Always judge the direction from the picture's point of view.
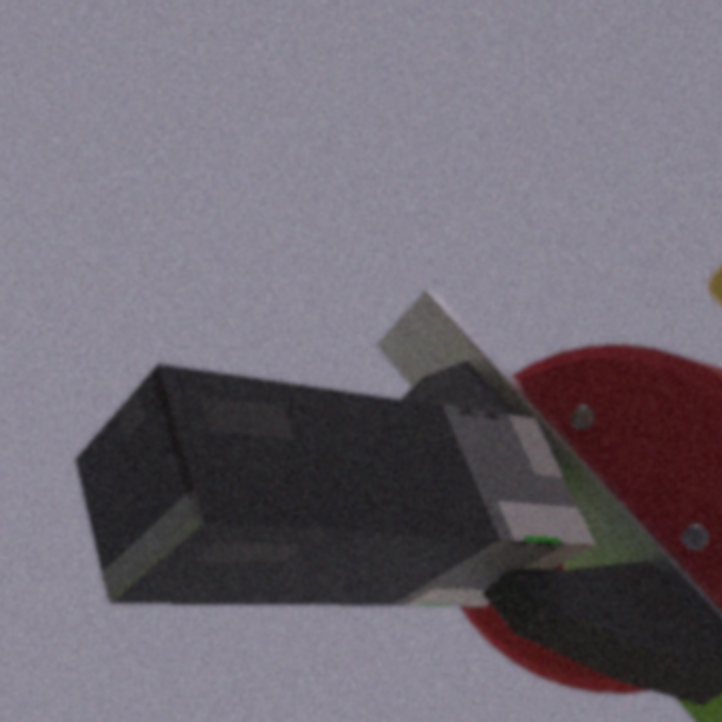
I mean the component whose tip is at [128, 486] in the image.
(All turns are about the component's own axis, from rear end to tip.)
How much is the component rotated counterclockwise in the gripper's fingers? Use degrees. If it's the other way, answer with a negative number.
-11.7
